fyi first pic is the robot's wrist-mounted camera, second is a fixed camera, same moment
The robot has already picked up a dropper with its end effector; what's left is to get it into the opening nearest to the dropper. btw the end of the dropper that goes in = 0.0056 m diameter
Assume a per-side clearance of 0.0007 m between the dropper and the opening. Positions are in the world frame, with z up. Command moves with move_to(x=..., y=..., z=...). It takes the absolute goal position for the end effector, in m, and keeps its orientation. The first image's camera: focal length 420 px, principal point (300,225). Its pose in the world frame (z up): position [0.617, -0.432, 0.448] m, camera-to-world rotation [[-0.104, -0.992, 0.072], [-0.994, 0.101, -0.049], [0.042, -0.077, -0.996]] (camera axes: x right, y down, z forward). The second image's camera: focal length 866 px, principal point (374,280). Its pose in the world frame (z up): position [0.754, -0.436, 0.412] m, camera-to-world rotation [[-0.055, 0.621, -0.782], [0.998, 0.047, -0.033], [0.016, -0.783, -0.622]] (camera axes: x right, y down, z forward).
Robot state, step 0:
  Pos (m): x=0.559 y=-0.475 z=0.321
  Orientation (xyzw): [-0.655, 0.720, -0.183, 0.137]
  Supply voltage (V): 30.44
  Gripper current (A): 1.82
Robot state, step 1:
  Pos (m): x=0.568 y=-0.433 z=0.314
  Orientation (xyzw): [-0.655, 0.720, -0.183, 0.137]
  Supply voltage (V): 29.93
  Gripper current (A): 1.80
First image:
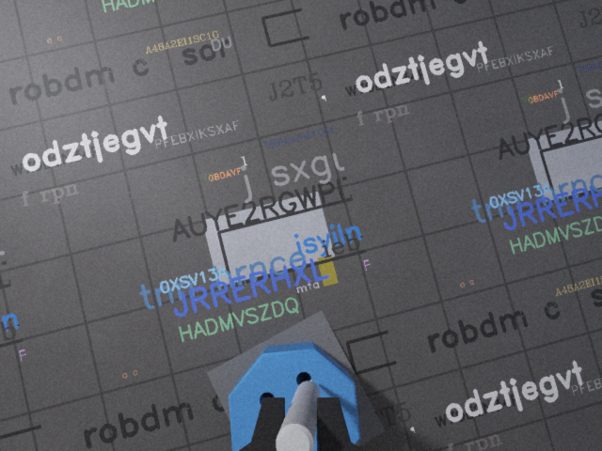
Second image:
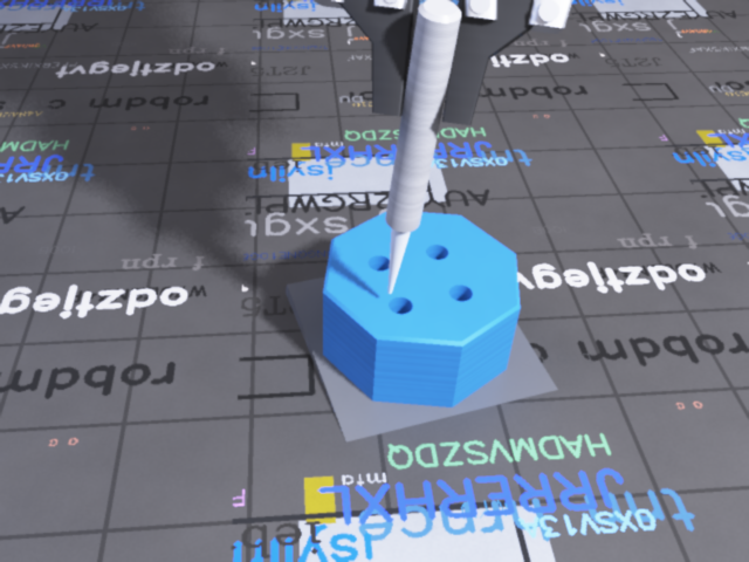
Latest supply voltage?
29.93 V
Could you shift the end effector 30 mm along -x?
move_to(x=0.538, y=-0.433, z=0.314)
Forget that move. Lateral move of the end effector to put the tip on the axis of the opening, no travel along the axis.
move_to(x=0.568, y=-0.429, z=0.314)
